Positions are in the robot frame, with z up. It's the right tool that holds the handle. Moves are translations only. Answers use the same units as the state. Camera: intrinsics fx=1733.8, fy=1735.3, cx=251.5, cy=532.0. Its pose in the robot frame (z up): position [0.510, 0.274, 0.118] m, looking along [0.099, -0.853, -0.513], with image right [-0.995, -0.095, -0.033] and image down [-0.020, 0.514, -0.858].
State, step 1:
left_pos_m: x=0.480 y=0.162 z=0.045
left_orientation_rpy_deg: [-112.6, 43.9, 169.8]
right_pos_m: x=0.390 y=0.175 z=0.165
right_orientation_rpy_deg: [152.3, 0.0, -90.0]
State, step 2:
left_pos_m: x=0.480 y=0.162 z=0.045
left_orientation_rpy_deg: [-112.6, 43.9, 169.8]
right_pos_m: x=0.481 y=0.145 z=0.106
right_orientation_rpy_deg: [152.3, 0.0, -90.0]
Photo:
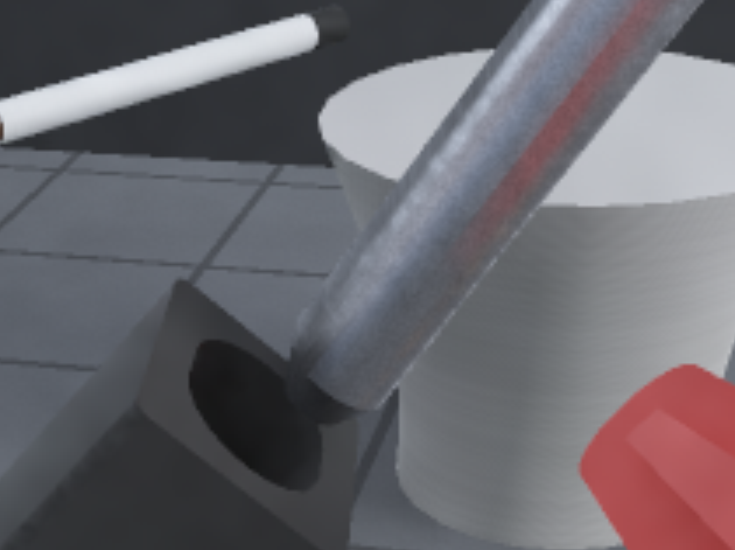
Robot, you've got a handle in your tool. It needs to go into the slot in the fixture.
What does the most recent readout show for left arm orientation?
[-112.6, 43.9, 169.8]
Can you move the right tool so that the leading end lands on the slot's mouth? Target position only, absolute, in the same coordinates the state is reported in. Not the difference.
x=0.485 y=0.152 z=0.108
